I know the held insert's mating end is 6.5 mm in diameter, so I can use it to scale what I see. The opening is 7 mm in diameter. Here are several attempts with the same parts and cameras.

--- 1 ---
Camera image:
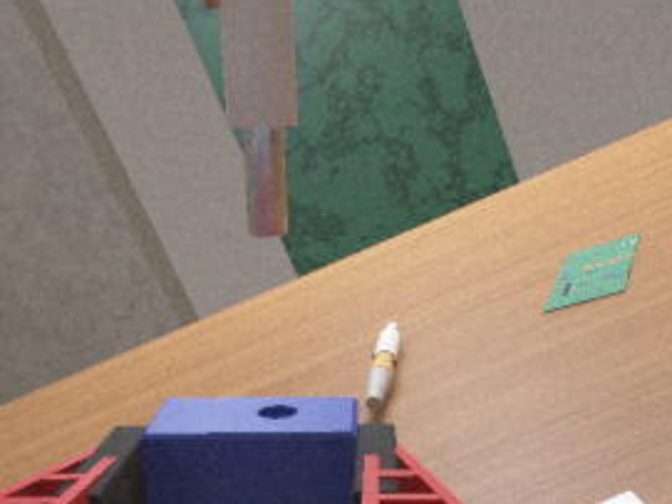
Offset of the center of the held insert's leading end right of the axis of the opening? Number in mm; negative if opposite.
0.0
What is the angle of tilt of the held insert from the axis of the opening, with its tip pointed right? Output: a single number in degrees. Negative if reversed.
0.0
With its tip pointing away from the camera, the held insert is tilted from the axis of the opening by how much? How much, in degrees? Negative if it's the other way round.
0.0

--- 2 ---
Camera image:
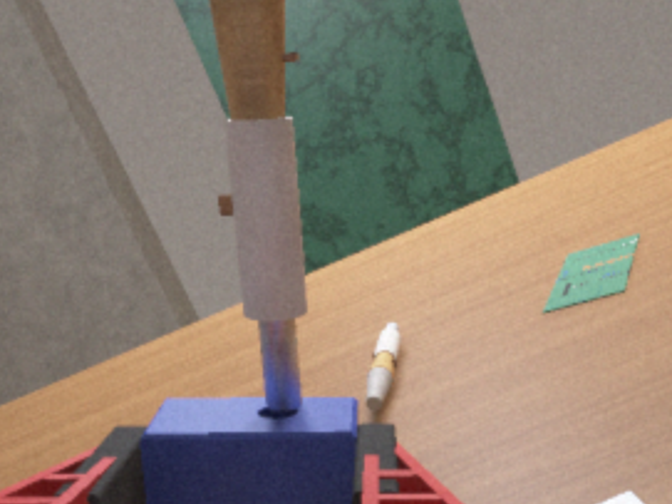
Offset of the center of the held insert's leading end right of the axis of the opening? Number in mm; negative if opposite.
1.2
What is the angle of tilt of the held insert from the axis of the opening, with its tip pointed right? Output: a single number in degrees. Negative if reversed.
2.2
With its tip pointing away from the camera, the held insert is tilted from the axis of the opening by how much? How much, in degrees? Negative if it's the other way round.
-0.8

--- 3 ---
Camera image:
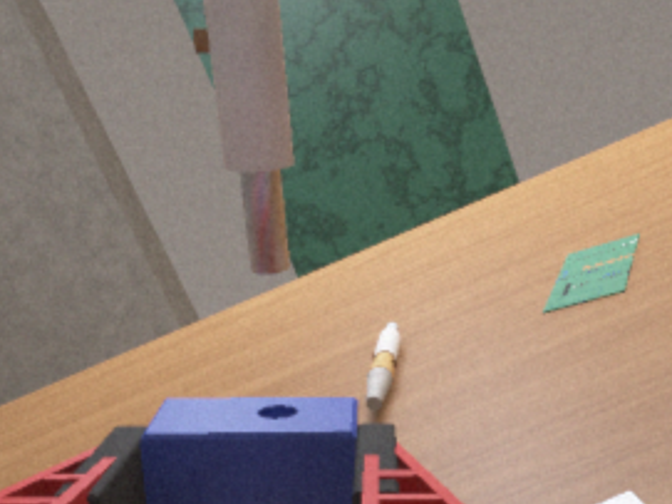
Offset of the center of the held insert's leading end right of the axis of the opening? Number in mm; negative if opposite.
0.1
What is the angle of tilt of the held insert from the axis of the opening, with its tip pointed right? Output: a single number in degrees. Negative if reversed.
3.1
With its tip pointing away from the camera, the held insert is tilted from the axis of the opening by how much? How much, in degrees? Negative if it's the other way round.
4.1

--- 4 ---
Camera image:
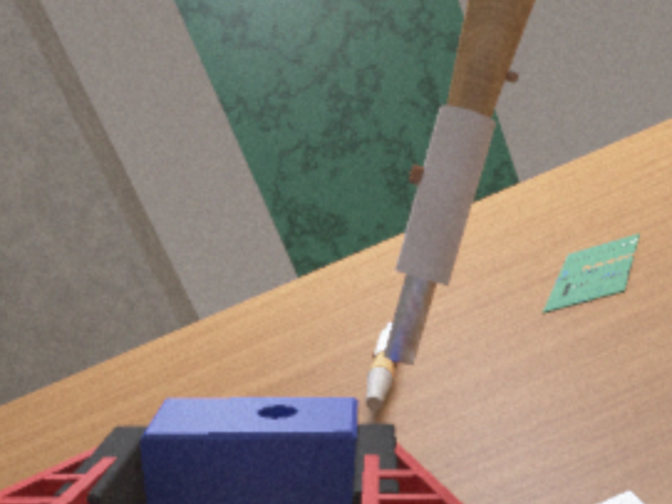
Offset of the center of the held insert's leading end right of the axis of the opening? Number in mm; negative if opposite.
22.7
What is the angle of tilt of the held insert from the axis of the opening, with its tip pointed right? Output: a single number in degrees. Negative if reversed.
-16.7
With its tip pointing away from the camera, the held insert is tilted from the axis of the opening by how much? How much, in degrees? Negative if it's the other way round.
-10.3

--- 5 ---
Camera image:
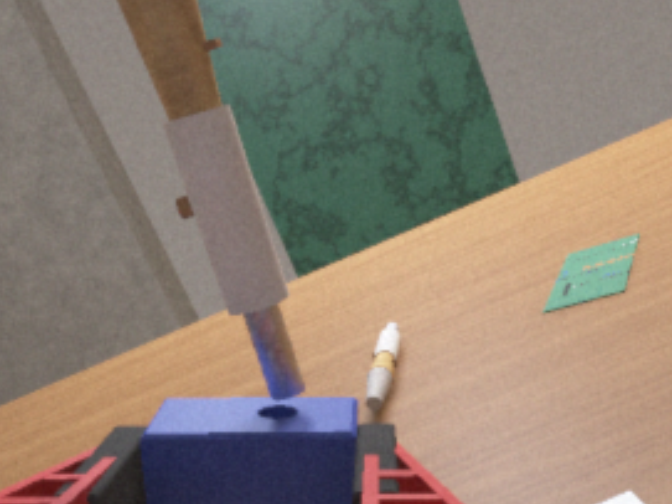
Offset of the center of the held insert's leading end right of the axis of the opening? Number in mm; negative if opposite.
2.1
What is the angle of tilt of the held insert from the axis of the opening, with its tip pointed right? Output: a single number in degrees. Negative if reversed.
14.9

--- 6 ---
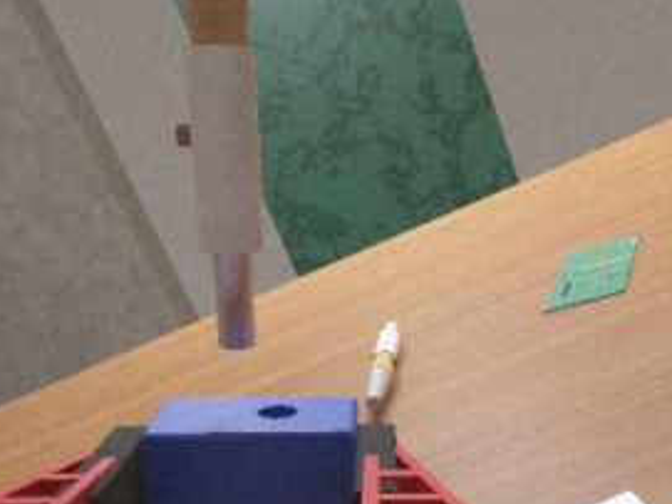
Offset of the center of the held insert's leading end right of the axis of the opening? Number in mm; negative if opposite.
-6.3
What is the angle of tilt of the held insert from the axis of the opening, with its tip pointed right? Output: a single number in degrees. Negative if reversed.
-0.4
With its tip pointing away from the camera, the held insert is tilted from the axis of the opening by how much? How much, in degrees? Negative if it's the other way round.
-2.2

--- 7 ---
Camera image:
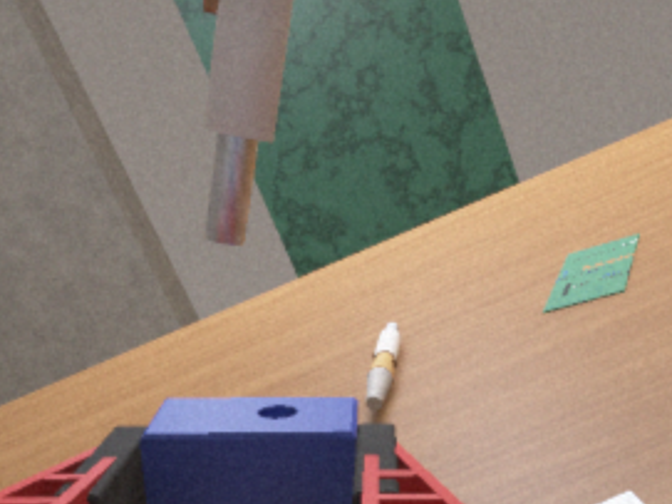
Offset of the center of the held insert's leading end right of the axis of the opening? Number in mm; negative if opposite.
-7.1
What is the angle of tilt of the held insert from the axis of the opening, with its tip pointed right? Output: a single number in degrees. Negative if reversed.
-11.4
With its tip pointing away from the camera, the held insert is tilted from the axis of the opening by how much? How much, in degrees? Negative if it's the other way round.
-1.9

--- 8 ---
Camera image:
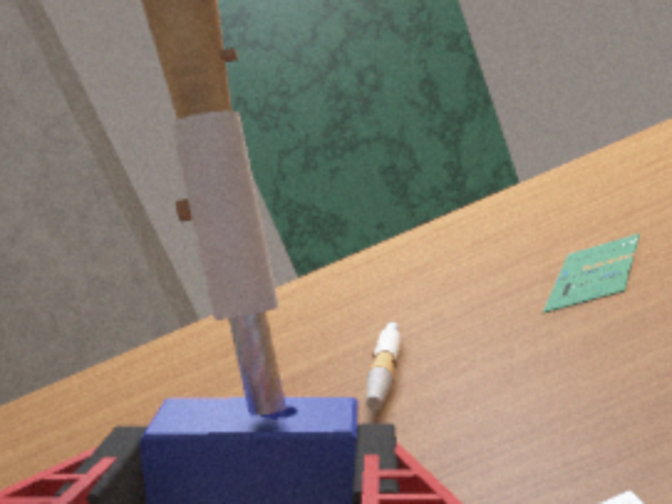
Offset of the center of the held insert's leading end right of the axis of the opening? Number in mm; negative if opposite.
-1.6
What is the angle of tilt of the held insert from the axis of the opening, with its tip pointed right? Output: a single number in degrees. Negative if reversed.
8.8
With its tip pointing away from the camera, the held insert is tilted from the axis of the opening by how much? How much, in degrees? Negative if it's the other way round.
-12.7
